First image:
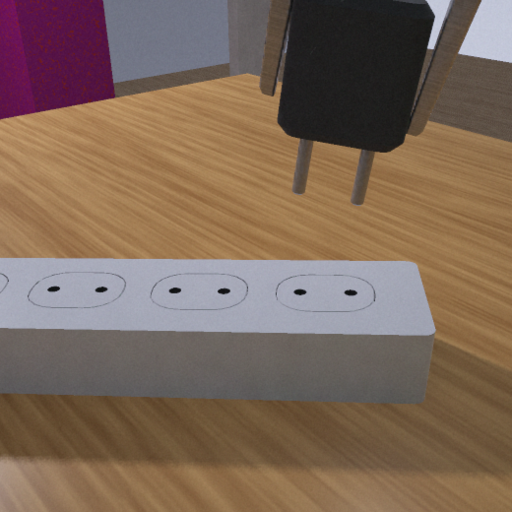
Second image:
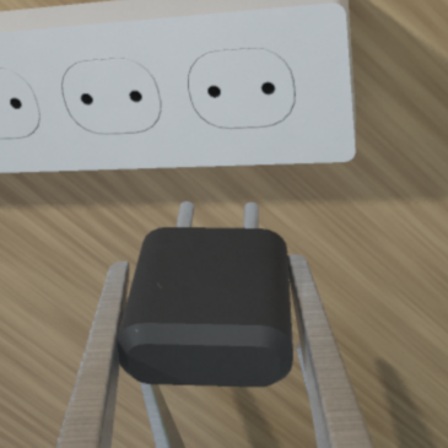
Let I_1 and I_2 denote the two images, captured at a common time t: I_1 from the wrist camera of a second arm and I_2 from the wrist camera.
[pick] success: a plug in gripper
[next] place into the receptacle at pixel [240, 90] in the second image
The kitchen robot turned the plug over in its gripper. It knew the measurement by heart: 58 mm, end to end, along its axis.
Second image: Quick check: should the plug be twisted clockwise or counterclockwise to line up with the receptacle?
counterclockwise

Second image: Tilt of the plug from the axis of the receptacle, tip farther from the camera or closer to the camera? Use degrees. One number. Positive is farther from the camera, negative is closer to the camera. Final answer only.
+2

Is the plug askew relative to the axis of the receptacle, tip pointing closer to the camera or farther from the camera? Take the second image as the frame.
Farther

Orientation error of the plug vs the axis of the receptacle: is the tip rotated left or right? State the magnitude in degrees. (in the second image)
Left, 8 degrees

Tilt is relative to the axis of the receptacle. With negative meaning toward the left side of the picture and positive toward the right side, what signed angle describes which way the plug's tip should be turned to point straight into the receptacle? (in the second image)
+8°

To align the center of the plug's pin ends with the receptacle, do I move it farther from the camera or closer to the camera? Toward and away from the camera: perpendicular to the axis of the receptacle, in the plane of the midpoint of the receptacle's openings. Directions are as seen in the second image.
Closer

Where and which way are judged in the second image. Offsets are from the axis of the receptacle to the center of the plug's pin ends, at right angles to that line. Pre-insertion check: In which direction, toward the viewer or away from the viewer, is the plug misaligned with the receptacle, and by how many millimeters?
Away from the viewer, 17.0 mm

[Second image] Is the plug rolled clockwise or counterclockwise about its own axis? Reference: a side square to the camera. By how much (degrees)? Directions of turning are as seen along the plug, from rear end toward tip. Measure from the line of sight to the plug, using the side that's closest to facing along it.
Counterclockwise, 6 degrees

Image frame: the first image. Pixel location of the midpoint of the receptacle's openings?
[325, 292]

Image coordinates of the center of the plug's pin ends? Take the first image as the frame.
[327, 198]

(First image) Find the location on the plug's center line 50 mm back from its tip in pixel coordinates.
[360, 25]

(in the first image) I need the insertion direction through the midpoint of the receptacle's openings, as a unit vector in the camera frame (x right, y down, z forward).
[0.03, 0.81, 0.58]

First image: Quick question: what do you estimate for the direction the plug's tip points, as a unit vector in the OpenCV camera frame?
[-0.10, 0.79, 0.60]

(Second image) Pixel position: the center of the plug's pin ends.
[219, 207]

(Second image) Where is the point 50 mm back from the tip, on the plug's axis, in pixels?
[206, 337]

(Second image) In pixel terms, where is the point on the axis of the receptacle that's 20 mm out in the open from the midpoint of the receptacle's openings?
[230, 116]

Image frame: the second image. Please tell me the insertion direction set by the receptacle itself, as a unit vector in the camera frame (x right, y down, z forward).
[0.18, -0.45, 0.87]

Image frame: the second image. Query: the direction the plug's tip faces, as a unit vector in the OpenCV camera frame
[0.05, -0.46, 0.89]

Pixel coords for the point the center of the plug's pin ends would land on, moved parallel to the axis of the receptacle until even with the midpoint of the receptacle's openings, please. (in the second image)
[243, 136]

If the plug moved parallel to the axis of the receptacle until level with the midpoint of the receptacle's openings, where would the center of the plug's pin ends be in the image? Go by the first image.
[321, 316]

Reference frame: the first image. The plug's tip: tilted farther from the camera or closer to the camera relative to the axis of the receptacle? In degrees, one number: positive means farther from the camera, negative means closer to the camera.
+1
